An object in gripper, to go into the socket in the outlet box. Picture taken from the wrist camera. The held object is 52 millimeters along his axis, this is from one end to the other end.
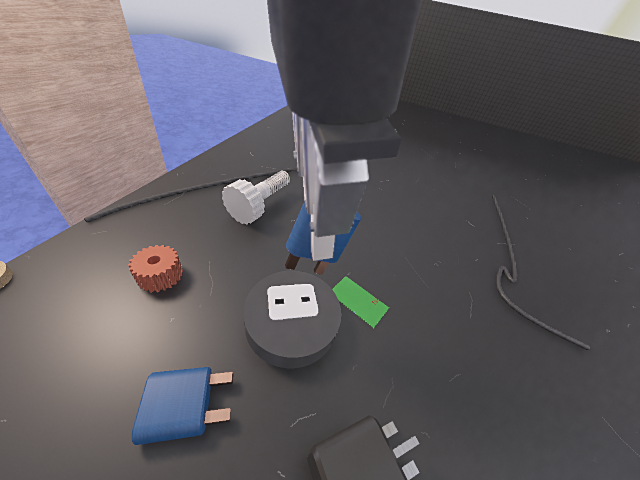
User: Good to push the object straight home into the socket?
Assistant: Not yet. Swing the object's back end 14° left and 14° towards the camera, pivoting on its tip. Shift the object 5 mm left and 5 mm away from the camera. Then guide it straight in.

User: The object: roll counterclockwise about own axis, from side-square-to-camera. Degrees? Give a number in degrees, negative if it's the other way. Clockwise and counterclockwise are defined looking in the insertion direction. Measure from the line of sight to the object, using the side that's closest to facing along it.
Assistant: 28
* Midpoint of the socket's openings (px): [292, 300]
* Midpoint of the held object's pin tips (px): [303, 270]
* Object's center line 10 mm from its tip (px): [309, 259]
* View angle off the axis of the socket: 33°
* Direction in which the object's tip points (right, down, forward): [-0.40, 0.80, 0.45]
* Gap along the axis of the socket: 46 mm
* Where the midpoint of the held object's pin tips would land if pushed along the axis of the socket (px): [297, 306]
